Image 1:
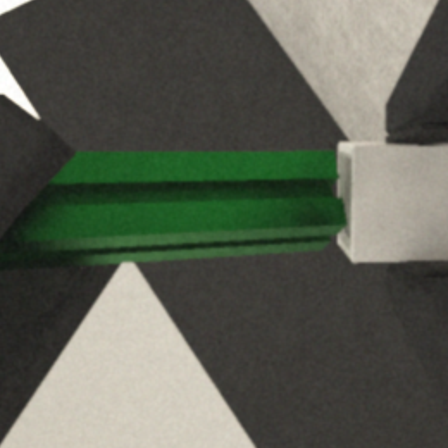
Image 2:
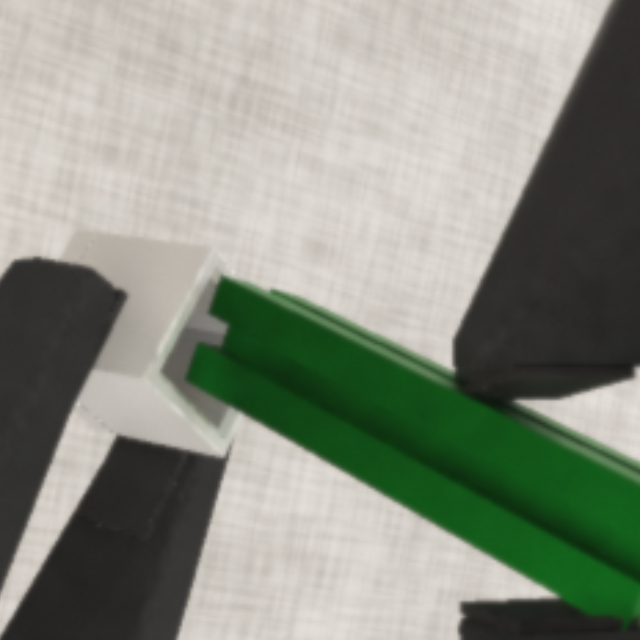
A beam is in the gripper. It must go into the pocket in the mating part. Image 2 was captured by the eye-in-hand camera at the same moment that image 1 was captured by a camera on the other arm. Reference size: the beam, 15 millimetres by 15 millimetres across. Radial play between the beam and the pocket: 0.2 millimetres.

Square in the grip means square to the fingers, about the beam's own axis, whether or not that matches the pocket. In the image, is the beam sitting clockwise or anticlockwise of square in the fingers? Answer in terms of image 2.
clockwise
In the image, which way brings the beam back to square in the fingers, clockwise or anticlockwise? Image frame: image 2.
anticlockwise
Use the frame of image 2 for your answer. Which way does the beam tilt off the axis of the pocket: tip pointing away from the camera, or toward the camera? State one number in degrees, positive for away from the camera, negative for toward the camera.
+8
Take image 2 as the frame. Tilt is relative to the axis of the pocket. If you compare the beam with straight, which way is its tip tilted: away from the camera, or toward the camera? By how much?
Away from the camera, 8 degrees
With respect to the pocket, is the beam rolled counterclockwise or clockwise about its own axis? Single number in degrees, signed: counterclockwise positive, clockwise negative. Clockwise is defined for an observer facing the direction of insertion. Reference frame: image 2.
+27
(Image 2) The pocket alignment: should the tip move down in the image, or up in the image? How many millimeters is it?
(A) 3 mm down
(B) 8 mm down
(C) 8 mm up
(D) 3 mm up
A
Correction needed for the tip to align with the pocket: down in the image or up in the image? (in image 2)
down
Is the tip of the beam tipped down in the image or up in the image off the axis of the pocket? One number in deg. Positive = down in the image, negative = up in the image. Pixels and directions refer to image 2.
-14
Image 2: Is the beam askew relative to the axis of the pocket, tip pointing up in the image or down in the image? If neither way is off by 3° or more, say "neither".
up
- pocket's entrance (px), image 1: (344, 198)
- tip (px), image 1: (327, 201)
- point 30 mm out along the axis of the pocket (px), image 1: (183, 198)
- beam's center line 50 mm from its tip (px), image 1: (49, 211)
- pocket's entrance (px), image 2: (220, 355)
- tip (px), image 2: (242, 336)
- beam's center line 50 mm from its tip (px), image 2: (521, 483)
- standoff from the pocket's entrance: 3 mm
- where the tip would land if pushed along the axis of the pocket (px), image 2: (226, 333)
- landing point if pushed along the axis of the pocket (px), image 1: (342, 201)
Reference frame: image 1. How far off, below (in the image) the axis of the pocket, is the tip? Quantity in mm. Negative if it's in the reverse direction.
+1
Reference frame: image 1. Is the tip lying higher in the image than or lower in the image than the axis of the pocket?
lower
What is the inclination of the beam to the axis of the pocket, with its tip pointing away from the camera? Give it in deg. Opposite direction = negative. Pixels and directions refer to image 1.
+15
